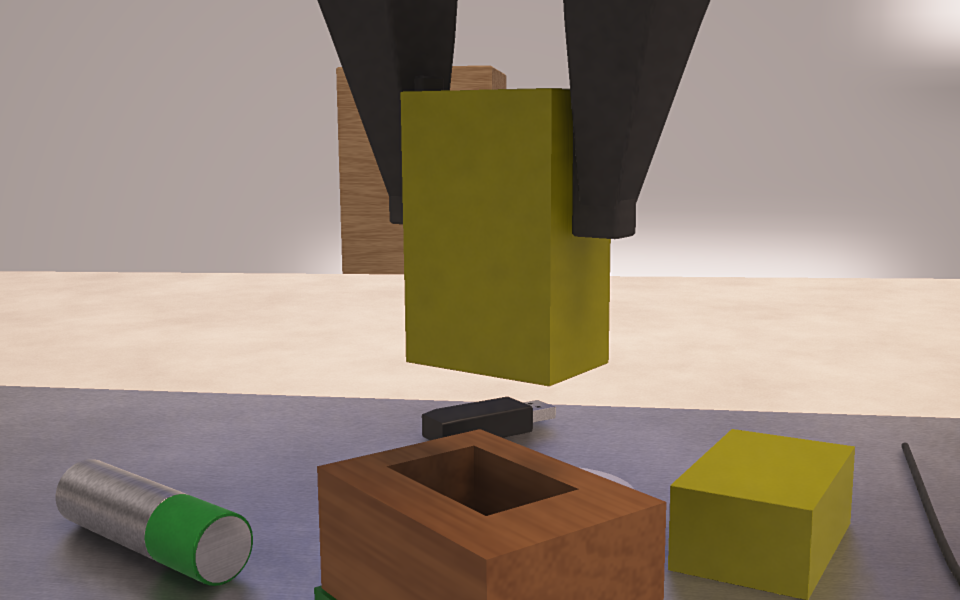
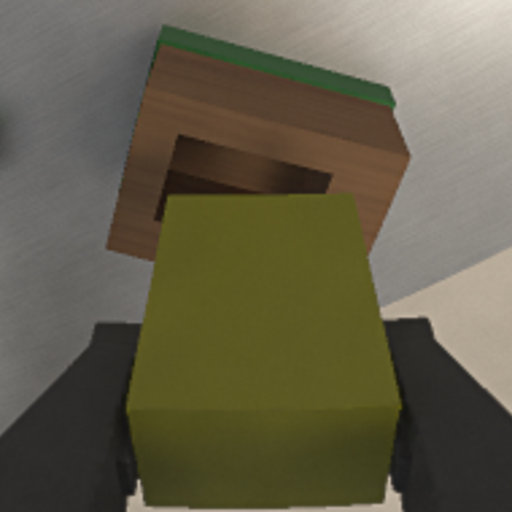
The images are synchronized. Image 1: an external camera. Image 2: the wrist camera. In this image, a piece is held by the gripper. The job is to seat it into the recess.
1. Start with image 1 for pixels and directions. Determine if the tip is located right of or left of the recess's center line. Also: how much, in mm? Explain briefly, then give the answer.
Tip at [506, 362], recess at [479, 477]
Gap along the axis ≈ 24.3 mm
Pushed straight in, it lands at [506, 476]
Its miss has a component of 27.5 px right
Scale that way ≈ 4.79 px/mm
Offset = 27.5 / 4.79 = 5.7 mm
=> Right, 5.7 mm
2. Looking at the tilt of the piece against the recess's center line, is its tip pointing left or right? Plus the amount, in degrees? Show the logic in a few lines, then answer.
Tip at [506, 362]
50 mm back along its center line: [506, 114]
If it were straight, that would be at [506, 114]
The difference has a component of 0.0 px left
At about 5.11 px/mm, that's 0.0 / 5.11 = 0.0 mm
Its back end leans asin(0.0 / 50) = 0° that way
=> 0 degrees
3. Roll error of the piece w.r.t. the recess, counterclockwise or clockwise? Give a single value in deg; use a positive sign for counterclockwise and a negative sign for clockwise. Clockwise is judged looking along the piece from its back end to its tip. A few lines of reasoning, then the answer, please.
Across its tip, its midline runs from [439, 352] to [580, 374]
Matched to the recess, that would run from [457, 348] to [563, 379]
So it's rolled about 17° counterclockwise
=> +17
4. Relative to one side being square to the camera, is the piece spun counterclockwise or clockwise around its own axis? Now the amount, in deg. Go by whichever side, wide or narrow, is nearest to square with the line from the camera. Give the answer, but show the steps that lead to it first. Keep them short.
Across its tip, its midline runs from [439, 352] to [580, 374]
Square to the camera, that would run from [422, 362] to [591, 362]
So it's rolled about 34° clockwise
=> Clockwise, 34 degrees
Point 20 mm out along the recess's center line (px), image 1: [478, 384]
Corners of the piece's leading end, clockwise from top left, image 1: [405, 362], [470, 342], [608, 363], [549, 386]
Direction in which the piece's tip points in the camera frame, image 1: [0.01, 0.98, 0.18]
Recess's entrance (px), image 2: [241, 198]
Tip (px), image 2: [261, 244]
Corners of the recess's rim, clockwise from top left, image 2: [177, 133], [333, 174], [300, 257], [153, 220]
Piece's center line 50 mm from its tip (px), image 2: [263, 439]
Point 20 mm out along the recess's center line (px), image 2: [240, 248]
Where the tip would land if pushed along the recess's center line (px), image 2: [260, 183]
